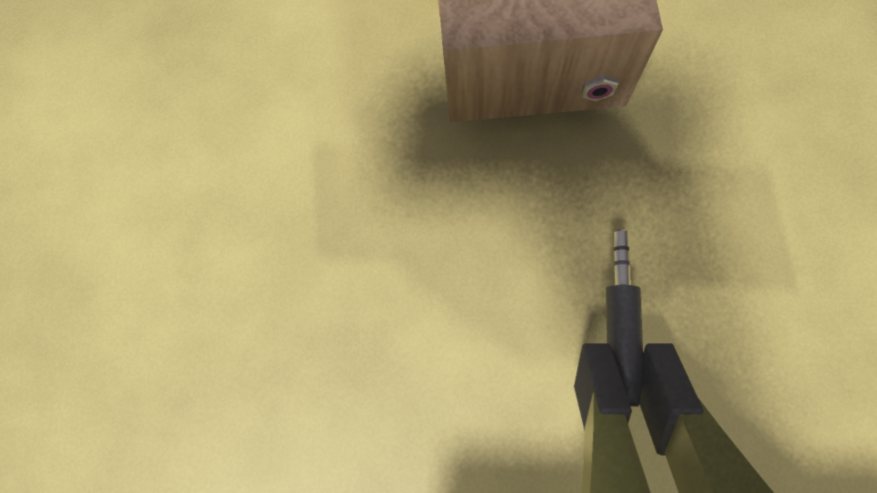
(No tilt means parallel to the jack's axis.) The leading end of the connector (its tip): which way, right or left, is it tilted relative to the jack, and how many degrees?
Right, 7°
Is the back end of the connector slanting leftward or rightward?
It slants leftward.
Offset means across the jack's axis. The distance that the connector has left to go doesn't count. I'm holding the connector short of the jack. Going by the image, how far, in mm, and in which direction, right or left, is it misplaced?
0.7 mm, left
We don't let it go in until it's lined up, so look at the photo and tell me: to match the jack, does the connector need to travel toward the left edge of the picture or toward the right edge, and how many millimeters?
Toward the right edge, 0.7 mm
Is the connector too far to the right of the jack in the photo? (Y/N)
N
